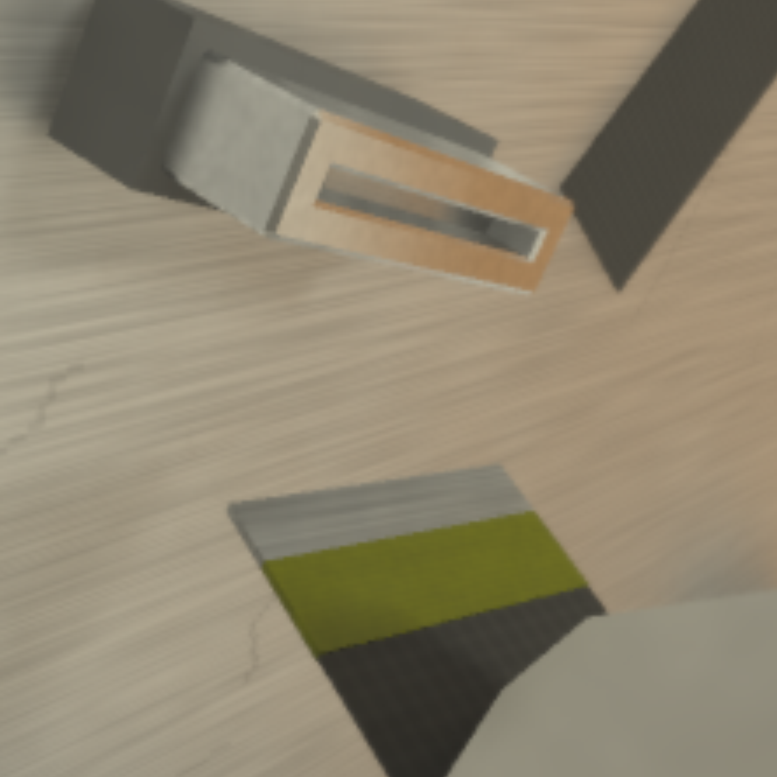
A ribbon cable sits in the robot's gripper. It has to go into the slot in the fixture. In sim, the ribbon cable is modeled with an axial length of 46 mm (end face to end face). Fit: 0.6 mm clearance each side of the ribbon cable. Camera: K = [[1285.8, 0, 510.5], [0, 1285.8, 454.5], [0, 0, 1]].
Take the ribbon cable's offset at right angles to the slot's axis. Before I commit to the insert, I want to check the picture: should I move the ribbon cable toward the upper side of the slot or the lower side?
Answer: Move it toward the upper side in the picture.

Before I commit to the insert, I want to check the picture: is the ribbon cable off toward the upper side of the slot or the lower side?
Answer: It's off toward the lower side in the picture.

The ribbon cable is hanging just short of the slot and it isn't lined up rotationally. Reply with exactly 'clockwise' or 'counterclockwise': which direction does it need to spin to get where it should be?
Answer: clockwise

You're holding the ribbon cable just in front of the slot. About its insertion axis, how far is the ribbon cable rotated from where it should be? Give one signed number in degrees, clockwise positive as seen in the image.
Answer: -12.9°

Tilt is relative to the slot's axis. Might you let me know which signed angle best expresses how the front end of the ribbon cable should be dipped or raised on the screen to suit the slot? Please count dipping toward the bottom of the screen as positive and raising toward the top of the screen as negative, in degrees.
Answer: +17.9°

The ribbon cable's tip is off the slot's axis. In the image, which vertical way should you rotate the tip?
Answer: Down

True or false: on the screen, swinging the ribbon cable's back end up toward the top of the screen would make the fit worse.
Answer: False
